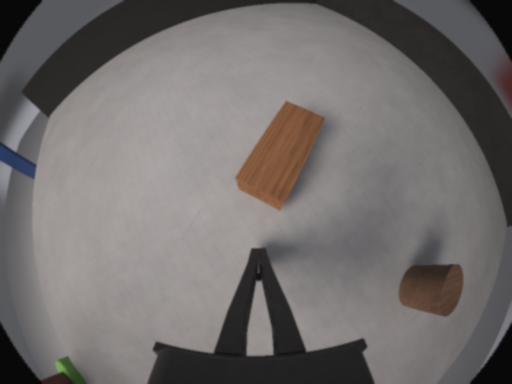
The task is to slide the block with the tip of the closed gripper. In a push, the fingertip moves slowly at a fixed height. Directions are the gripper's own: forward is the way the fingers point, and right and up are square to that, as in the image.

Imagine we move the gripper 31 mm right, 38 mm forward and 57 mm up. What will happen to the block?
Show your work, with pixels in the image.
The push goes from (258, 257) to (291, 176).
In the image, it goes mostly up.
The center of mass is at (284, 151). Projected to the push's height, it's at (282, 156).
The push's line passes right of the center of mass.
Pushing up, right of the center of mass, turns it counterclockwise.
Answer: It slides, and turns counterclockwise by about 15° (seen from above).
